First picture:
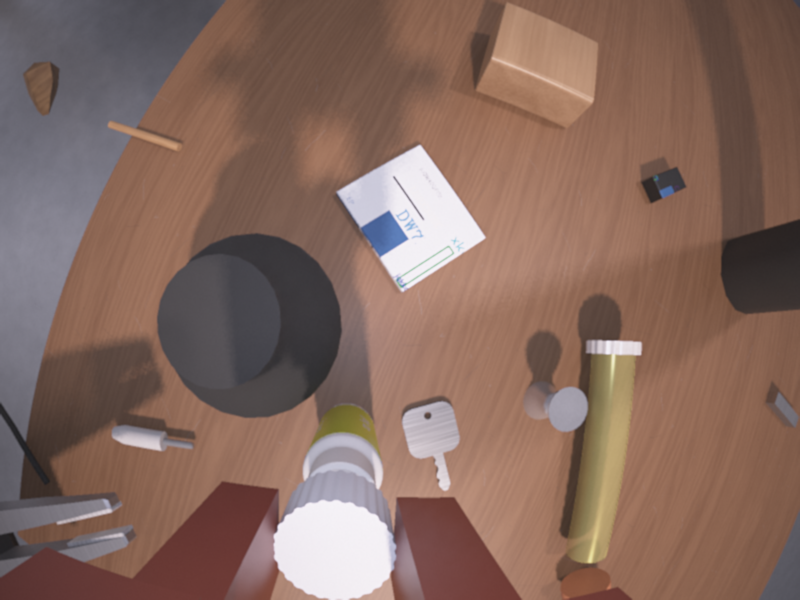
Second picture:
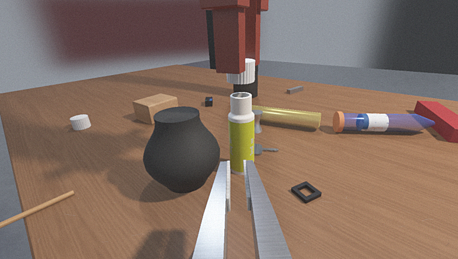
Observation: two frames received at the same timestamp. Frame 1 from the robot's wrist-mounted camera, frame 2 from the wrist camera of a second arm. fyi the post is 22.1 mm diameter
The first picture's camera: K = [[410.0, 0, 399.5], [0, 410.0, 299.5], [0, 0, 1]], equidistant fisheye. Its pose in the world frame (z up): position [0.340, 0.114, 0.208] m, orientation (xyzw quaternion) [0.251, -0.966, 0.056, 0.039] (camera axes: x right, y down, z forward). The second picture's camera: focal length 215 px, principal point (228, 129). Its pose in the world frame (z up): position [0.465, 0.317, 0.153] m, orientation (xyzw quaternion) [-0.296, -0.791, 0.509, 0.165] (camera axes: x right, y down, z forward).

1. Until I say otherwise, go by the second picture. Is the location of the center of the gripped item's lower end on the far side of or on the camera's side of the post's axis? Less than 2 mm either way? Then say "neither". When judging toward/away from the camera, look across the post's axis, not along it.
neither
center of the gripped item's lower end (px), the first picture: (338, 516)
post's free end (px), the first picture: (340, 496)
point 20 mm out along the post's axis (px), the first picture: (338, 525)
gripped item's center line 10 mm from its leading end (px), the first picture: (336, 534)
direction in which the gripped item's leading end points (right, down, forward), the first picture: [-0.09, 0.06, 0.99]
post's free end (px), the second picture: (240, 95)
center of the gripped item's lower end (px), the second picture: (240, 80)
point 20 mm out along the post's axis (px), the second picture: (240, 75)
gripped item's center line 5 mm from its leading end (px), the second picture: (240, 75)
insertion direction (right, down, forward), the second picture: [0.04, 0.90, 0.43]
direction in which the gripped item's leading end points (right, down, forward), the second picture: [0.02, 0.89, 0.45]
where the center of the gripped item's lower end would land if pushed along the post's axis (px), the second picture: (240, 95)
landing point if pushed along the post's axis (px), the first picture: (340, 496)
